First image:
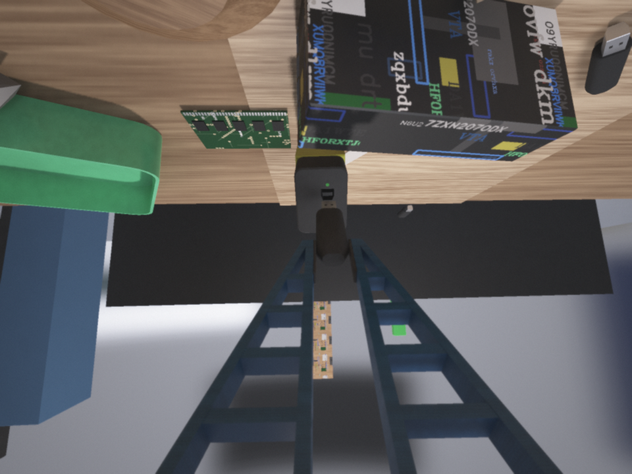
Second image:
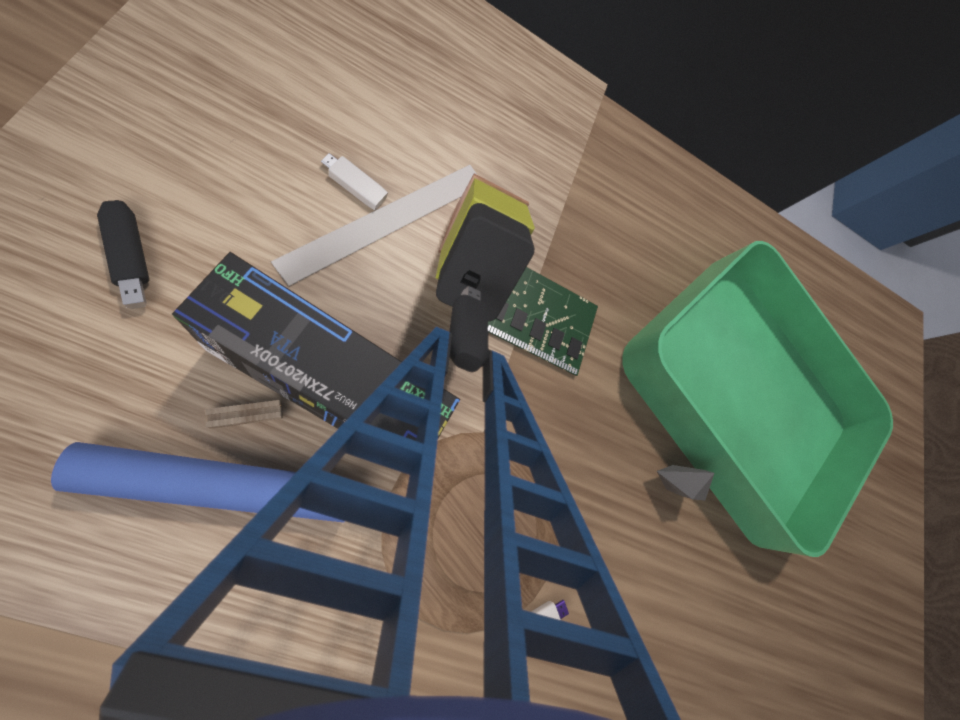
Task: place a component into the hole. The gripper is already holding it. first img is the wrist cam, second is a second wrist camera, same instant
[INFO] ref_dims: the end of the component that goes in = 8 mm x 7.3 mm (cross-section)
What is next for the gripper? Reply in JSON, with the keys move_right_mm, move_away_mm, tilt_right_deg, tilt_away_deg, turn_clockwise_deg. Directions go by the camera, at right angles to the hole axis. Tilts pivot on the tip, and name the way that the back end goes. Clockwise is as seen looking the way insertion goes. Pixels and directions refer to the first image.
{"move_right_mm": 0.0, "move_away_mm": 0.0, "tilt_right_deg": 0, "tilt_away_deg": 0, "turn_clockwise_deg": 0}
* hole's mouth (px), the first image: [327, 194]
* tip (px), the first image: [328, 206]
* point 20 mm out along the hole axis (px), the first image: [328, 208]
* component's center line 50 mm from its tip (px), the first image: [333, 256]
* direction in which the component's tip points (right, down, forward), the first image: [0.00, -0.51, 0.86]
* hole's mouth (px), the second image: [471, 279]
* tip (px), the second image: [470, 295]
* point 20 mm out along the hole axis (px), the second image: [470, 297]
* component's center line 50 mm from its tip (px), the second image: [467, 358]
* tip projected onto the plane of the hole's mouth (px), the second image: [471, 279]
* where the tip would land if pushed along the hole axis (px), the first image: [327, 194]
